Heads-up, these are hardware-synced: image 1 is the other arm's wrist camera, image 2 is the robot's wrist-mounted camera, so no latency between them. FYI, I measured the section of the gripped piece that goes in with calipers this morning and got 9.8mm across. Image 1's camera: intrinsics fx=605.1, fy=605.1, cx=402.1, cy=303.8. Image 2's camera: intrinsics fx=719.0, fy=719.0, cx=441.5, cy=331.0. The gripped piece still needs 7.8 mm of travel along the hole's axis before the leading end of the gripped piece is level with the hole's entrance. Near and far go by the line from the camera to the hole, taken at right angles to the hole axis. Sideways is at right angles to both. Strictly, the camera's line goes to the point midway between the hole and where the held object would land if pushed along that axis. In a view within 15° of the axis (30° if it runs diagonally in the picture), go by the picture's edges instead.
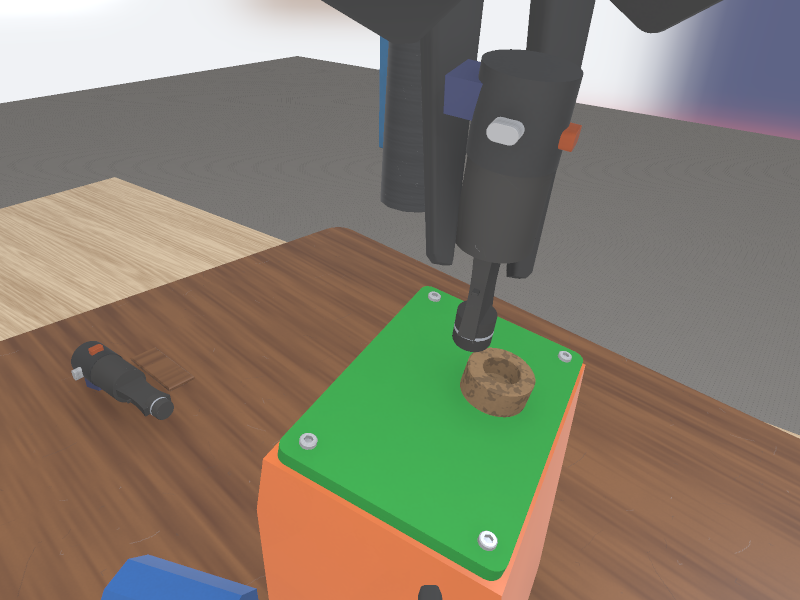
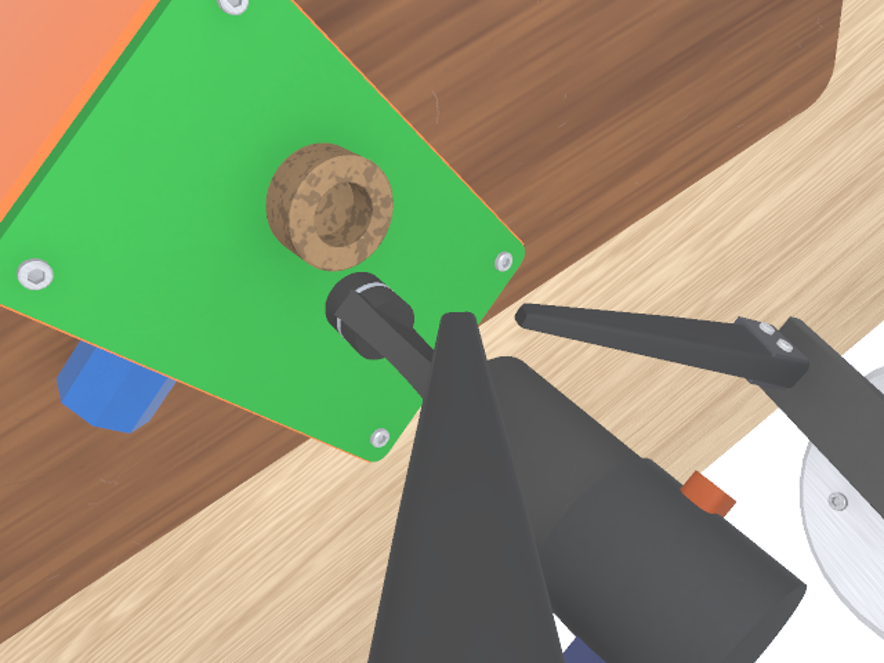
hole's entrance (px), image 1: (502,369)
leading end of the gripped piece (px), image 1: (471,339)
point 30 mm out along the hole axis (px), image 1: (541,275)
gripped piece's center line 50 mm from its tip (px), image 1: (512,152)
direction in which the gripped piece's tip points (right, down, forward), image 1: [-0.10, 0.78, 0.61]
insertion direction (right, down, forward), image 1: [-0.21, 0.79, 0.57]
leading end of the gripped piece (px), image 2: (352,299)
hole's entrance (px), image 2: (345,215)
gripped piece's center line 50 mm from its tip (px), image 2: (601,532)
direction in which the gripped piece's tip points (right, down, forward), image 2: [-0.60, -0.52, 0.61]
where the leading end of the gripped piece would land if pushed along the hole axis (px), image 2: (326,280)
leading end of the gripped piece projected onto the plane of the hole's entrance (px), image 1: (462,362)
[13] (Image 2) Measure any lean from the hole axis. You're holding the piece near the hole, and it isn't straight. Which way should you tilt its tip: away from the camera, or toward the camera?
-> away
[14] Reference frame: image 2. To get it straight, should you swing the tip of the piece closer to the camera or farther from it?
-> farther
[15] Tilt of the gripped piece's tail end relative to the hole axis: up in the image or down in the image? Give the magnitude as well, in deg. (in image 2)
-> down, 5 degrees
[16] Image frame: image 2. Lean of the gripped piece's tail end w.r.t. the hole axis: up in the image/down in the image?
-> down
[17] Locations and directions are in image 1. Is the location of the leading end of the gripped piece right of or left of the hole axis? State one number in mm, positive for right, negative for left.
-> -10
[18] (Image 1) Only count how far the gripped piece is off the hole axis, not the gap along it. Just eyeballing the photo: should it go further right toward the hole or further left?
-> It should go further right.
